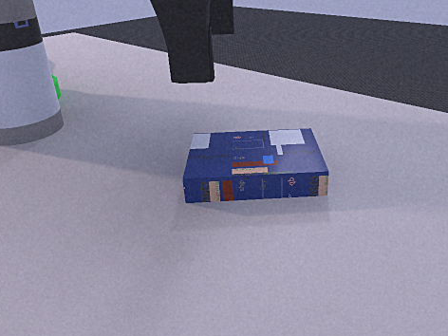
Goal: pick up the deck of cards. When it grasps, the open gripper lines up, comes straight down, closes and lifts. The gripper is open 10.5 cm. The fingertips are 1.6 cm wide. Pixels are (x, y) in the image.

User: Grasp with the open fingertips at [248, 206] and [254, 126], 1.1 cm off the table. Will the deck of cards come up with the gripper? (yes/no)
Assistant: yes
